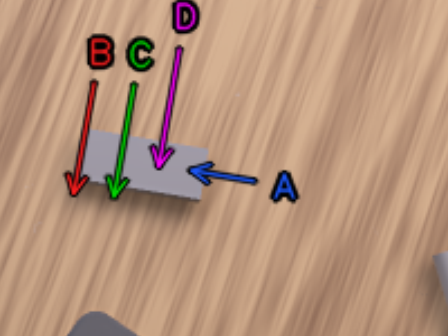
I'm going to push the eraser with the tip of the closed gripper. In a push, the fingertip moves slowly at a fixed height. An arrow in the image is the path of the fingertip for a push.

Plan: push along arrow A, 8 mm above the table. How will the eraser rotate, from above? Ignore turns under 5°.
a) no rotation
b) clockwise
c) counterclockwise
a

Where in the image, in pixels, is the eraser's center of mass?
[141, 165]

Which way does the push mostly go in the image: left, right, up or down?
left

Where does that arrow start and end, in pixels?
From [254, 181] to [191, 170]
